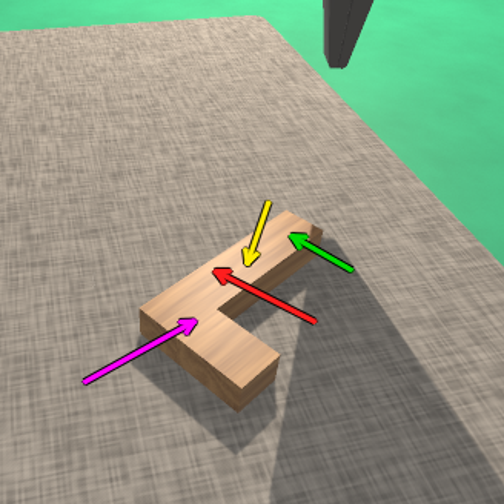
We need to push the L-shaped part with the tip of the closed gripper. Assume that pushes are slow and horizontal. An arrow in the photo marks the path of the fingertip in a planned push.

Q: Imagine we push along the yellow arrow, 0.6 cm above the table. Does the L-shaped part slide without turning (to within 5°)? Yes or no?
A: No
